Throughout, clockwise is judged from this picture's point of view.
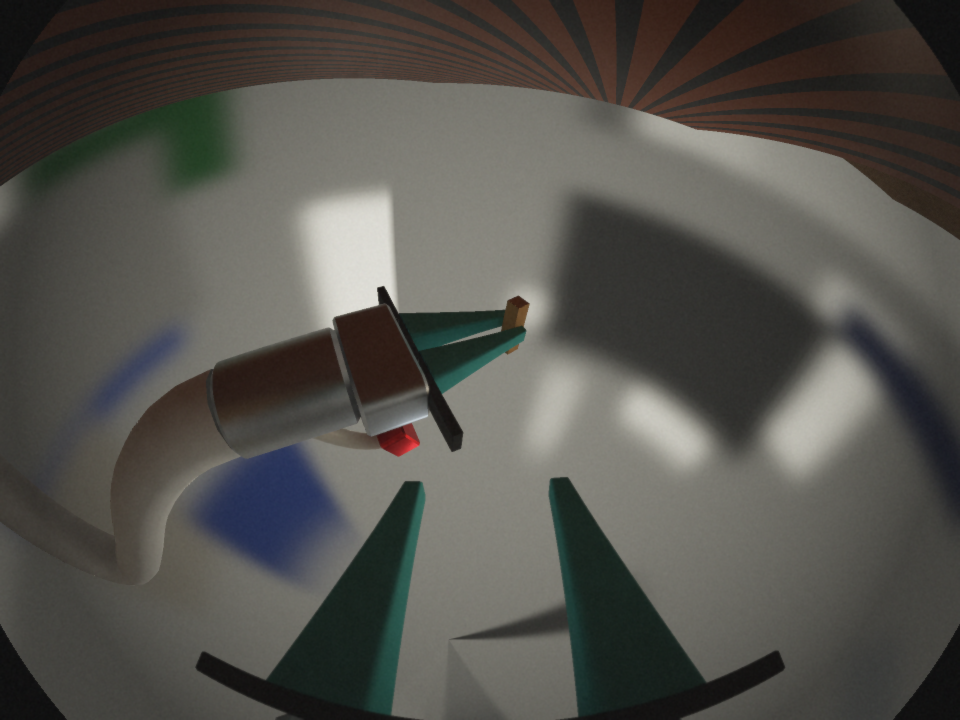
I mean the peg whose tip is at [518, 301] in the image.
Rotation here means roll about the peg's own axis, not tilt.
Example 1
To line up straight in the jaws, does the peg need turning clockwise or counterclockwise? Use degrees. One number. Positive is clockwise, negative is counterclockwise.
13
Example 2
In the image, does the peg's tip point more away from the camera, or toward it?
Toward
